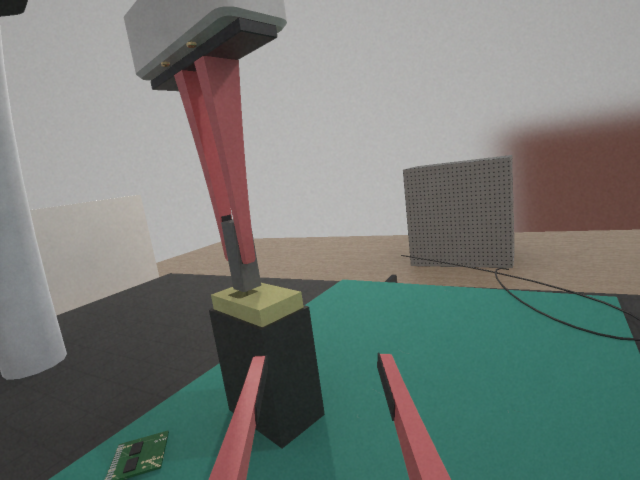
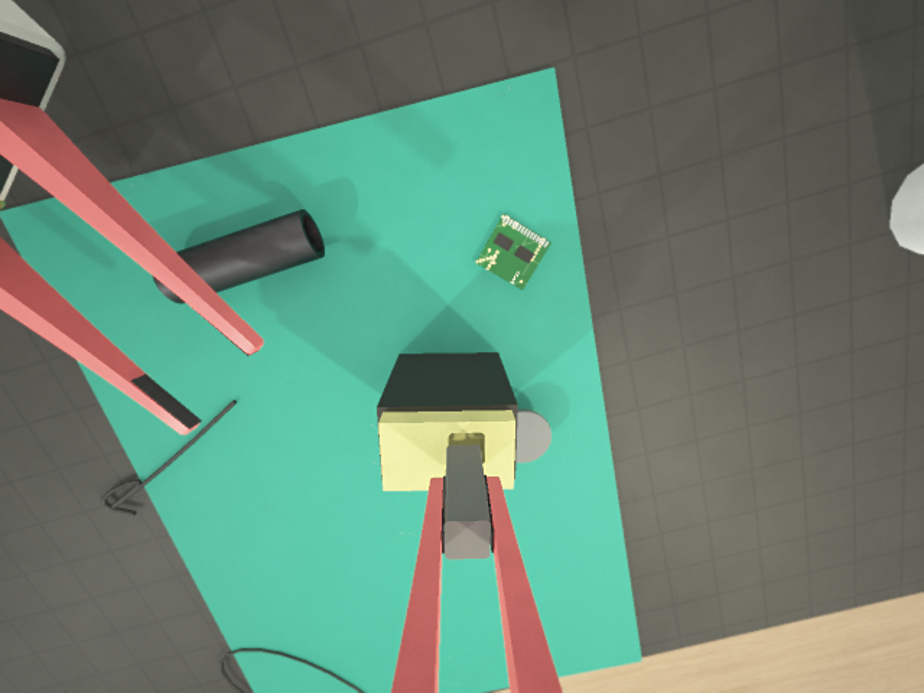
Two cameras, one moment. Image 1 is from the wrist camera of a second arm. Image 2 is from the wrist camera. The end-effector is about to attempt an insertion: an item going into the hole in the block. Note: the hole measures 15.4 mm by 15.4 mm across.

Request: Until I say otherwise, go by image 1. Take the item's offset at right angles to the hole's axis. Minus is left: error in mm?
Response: 3.5 mm
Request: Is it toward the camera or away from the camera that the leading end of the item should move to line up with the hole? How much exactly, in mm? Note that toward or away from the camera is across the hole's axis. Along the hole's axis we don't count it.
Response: Toward, 0.4 mm
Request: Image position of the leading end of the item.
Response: [247, 287]
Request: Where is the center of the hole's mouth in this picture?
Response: [243, 293]
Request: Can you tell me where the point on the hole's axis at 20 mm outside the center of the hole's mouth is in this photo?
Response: [237, 264]
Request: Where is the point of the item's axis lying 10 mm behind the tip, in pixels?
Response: [244, 272]
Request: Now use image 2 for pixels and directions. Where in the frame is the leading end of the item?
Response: [463, 460]
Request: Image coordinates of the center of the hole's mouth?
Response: [466, 449]
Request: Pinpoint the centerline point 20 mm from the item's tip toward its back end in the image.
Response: [465, 490]
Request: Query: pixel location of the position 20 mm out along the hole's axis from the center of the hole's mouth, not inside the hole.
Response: [468, 477]
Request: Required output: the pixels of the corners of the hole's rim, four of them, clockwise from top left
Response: [448, 433], [485, 432], [484, 464], [448, 465]
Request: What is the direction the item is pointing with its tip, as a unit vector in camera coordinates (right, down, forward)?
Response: [-0.02, -0.28, 0.96]
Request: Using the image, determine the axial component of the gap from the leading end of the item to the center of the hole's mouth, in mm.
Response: 3.4 mm
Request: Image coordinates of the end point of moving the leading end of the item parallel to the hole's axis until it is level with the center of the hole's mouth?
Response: [463, 455]
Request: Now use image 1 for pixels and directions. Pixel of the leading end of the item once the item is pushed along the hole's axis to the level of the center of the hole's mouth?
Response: [248, 292]
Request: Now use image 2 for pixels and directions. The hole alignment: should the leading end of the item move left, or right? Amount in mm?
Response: Right, 1.6 mm
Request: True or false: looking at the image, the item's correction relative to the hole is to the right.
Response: True
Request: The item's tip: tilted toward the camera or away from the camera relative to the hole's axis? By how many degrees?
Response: 0°
